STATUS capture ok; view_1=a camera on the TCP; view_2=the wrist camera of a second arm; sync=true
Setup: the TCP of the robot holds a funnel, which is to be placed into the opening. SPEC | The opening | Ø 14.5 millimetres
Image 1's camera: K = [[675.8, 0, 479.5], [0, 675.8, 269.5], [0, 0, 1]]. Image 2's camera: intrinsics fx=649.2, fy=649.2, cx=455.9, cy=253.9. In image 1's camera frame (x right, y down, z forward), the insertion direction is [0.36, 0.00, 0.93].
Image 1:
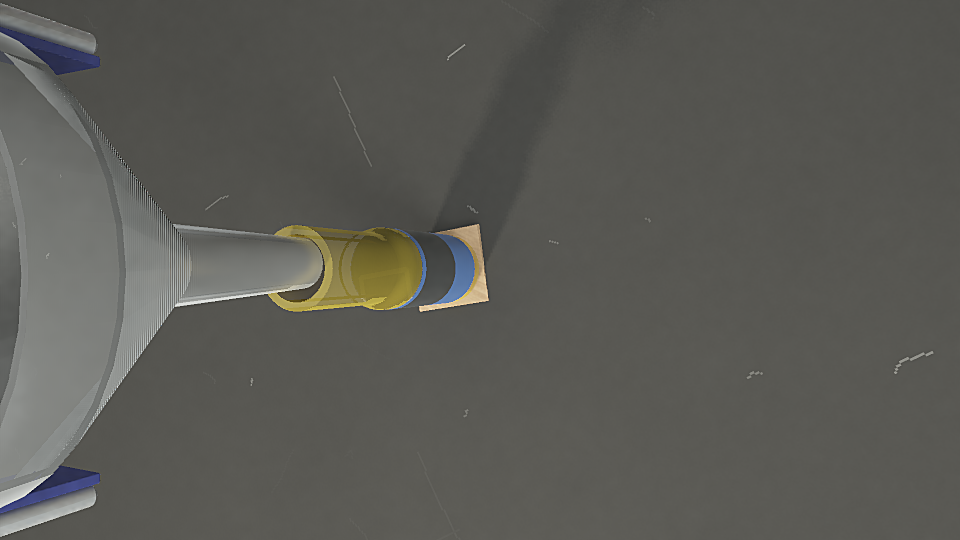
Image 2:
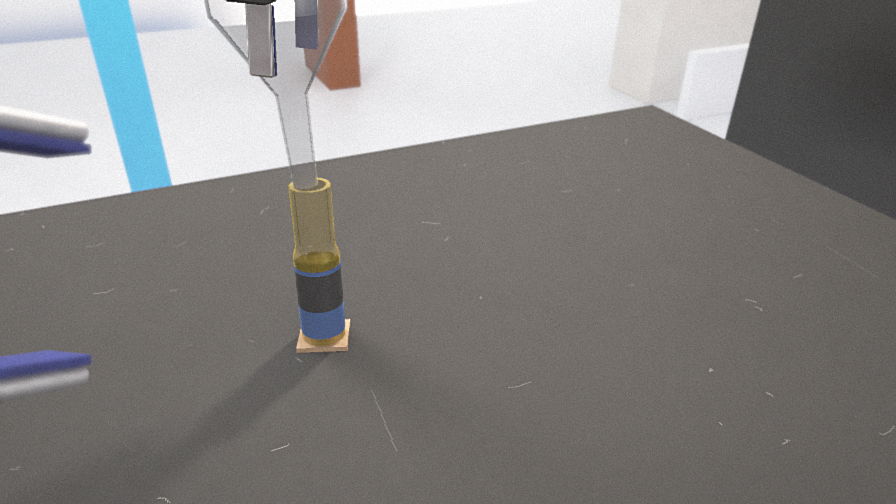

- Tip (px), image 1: (300, 263)
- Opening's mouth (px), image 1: (295, 268)
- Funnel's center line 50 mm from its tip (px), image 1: (101, 266)
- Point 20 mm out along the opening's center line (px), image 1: (229, 268)
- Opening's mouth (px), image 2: (309, 184)
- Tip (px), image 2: (305, 184)
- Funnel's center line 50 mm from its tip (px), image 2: (287, 69)
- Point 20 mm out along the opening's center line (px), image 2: (305, 141)
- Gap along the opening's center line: 0.5 mm
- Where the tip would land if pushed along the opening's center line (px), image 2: (305, 185)
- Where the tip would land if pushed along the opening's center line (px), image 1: (301, 263)
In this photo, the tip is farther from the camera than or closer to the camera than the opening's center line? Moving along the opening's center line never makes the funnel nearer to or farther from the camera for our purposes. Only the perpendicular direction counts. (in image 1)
Closer
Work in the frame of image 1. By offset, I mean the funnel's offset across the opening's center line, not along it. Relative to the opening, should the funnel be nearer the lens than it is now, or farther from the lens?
Farther
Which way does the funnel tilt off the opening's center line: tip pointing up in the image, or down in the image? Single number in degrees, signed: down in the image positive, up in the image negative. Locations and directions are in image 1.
-1
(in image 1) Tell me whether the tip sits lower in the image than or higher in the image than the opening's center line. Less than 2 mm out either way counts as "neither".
neither
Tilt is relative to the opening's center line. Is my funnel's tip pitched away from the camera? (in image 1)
Yes.
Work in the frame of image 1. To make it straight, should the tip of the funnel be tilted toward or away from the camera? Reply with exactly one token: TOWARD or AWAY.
TOWARD
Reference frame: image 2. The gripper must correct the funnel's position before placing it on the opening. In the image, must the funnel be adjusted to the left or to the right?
To the right
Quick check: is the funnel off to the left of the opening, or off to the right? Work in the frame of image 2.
It's off to the left.
